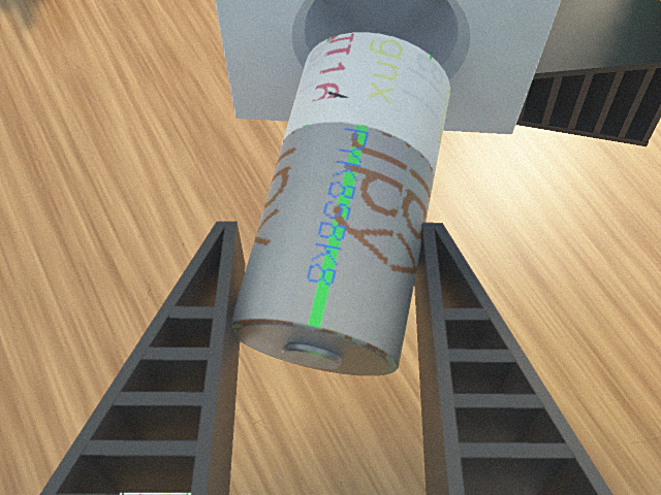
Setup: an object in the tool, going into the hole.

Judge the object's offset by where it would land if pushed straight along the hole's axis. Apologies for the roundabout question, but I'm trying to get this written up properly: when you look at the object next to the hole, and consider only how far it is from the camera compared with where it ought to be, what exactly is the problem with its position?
It's too far from the camera

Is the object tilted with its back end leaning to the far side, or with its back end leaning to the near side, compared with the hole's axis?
Far side

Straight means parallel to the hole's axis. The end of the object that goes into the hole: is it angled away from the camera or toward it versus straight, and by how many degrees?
Toward the camera, 7°

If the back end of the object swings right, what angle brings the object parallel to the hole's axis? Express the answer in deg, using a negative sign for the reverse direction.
9

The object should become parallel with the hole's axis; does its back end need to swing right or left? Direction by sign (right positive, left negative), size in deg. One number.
9

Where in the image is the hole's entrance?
(379, 43)

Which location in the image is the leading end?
(377, 81)

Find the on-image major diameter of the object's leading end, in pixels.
147 px

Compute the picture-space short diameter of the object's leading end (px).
89 px

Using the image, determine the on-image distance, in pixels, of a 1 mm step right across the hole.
5.8

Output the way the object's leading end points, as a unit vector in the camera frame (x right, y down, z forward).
[0.22, -0.90, 0.37]

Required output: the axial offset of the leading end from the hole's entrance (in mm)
4 mm

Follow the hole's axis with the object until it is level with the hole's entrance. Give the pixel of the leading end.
(377, 63)
